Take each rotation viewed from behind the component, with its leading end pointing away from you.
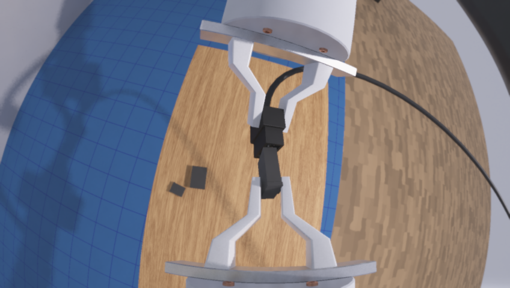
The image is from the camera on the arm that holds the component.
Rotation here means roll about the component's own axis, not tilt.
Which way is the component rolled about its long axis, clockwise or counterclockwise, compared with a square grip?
clockwise
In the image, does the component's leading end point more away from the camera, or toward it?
away
